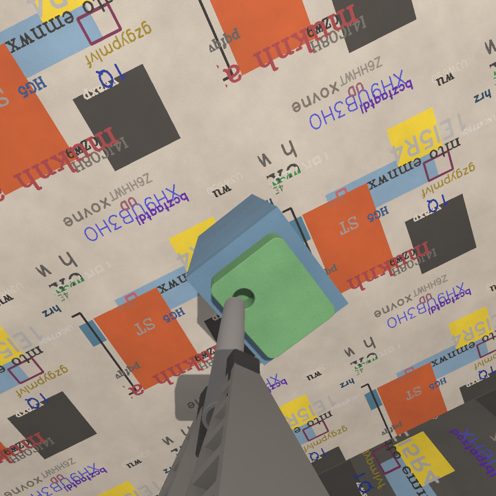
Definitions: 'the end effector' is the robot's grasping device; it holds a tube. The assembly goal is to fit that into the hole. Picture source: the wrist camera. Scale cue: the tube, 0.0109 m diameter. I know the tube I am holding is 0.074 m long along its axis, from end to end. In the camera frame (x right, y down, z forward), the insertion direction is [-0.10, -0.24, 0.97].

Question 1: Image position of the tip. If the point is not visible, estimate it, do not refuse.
[234, 306]
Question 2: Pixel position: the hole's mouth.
[243, 299]
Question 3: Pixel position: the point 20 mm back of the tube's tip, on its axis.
[232, 325]
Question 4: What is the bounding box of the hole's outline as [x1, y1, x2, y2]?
[232, 288, 254, 309]
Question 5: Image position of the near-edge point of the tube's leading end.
[232, 296]
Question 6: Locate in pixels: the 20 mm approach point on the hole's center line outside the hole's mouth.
[247, 316]
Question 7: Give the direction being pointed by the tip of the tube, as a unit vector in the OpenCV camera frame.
[0.00, -0.21, 0.98]
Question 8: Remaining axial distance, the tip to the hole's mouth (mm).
5.4 mm
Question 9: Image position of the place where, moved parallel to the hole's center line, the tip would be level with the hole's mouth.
[233, 302]
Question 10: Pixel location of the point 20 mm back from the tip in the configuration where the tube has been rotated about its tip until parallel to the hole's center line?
[237, 326]
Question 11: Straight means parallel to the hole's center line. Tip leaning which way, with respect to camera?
Away from the camera.
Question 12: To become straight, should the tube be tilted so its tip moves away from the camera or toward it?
It should be tilted so its tip moves toward the camera.
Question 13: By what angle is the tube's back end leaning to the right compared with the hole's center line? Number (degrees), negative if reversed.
-6
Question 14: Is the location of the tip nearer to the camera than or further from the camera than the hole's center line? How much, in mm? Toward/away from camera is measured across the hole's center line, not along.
0.7 mm further
